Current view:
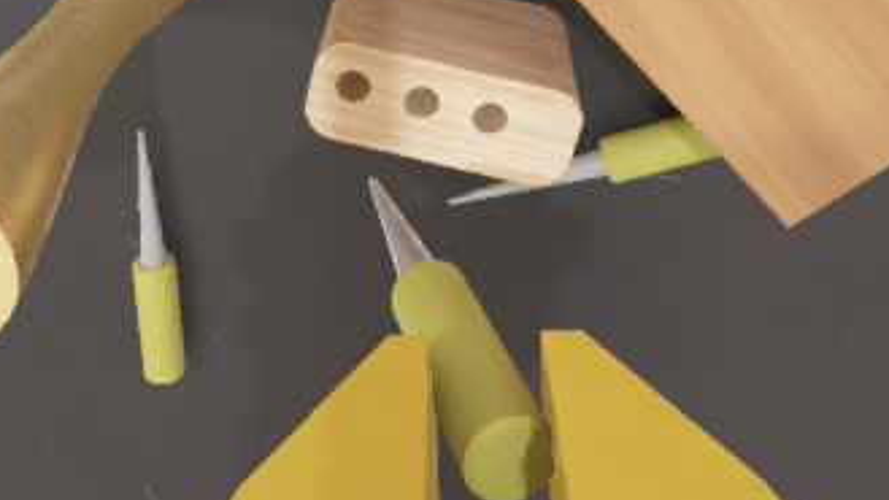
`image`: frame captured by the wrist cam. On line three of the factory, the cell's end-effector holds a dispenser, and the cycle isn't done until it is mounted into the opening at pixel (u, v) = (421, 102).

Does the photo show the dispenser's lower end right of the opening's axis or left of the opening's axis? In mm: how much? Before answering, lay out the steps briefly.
Tip at (372, 180), opening at (421, 102)
Gap along the axis ≈ 25.9 mm
Pushed straight in, it lands at (382, 113)
Its miss has a component of 37.5 px left
Scale that way ≈ 4.63 px/mm
Offset = 37.5 / 4.63 = 8.1 mm
Answer: 8.1 mm left
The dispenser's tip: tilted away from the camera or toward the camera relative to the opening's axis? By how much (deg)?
11 deg away
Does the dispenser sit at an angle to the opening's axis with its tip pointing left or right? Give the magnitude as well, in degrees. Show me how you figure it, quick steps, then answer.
Tip at (372, 180)
50 mm back along its center line: (441, 319)
If it were straight, that would be at (343, 366)
The difference has a component of 91.3 px right
At about 6.71 px/mm, that's 91.3 / 6.71 = 13.6 mm
Its tail end leans asin(13.6 / 50) = 16° that way, so its tip points left
Answer: 16 deg left
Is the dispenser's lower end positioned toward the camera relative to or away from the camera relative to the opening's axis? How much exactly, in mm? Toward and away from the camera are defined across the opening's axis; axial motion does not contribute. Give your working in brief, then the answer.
Tip at (372, 180), opening at (421, 102)
Gap along the axis ≈ 25.9 mm
Pushed straight in, it lands at (382, 113)
Its miss has a component of 15.9 px away from the camera
Scale that way ≈ 4.05 px/mm
Offset = 15.9 / 4.05 = 3.9 mm
Answer: 3.9 mm away
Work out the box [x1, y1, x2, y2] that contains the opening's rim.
[403, 86, 439, 118]
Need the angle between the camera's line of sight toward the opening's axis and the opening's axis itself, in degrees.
29
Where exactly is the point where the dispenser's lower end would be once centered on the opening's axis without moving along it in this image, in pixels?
(415, 168)
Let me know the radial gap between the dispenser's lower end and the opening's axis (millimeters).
9.0
